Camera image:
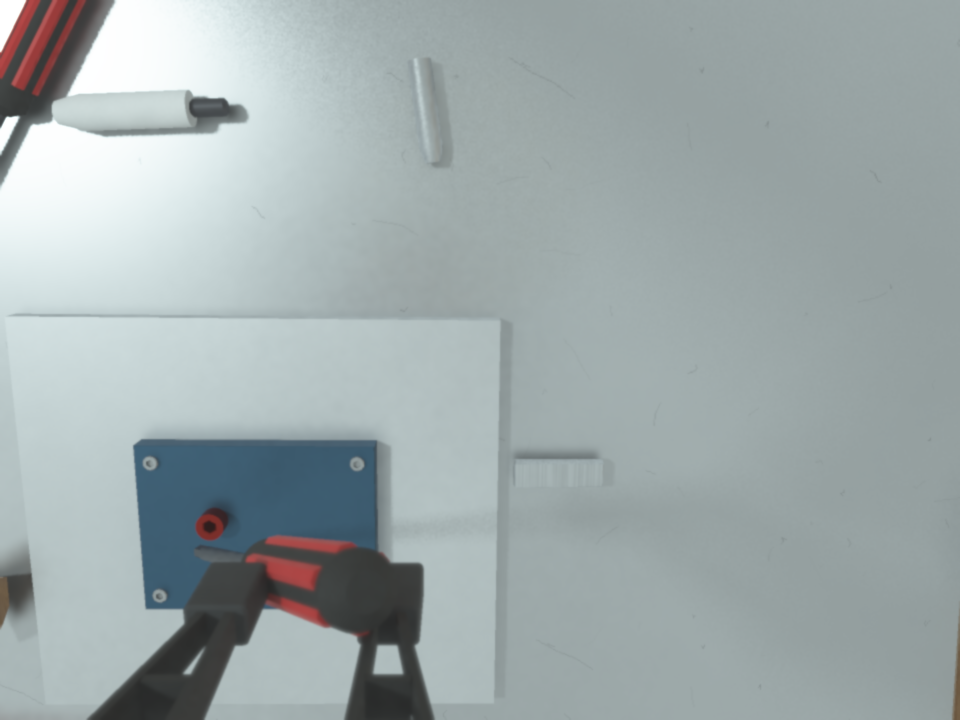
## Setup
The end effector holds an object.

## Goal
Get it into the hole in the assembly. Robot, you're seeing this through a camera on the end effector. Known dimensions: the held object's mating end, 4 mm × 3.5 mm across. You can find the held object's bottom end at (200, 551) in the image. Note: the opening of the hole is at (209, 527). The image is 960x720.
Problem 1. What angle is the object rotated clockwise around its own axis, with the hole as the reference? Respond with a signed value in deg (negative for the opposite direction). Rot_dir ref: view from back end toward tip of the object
0
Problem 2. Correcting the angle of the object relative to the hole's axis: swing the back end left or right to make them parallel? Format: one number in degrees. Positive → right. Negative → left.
-27
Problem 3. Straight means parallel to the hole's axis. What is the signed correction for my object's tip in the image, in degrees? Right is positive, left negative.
27°
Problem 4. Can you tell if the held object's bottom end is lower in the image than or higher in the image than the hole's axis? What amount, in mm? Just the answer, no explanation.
higher, 1.4 mm
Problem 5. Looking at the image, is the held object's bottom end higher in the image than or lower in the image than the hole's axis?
higher
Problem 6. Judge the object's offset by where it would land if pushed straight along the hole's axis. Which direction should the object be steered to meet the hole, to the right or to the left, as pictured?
It should be steered to the left.
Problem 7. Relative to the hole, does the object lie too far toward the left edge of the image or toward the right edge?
It lies too far toward the right edge.
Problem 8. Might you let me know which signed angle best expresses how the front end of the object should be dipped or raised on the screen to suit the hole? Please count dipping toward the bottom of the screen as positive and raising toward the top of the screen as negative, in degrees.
-20°
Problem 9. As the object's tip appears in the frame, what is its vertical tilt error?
Tip tilted down
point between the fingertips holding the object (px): (317, 579)
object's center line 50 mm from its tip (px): (236, 560)
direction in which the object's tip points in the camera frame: [-0.47, 0.17, 0.87]
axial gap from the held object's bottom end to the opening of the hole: 20.5 mm
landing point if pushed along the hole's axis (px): (221, 523)
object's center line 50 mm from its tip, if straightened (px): (129, 646)
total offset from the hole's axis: 4.1 mm
